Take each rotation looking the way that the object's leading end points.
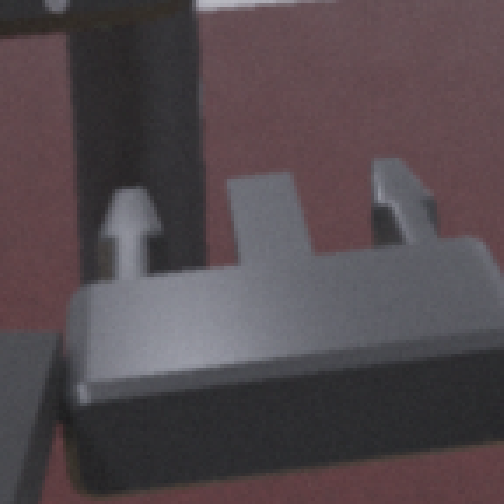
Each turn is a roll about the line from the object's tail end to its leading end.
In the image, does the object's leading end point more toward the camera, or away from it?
Away
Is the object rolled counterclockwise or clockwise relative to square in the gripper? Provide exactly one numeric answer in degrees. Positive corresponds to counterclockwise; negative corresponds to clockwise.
5
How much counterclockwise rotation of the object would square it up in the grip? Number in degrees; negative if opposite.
-5
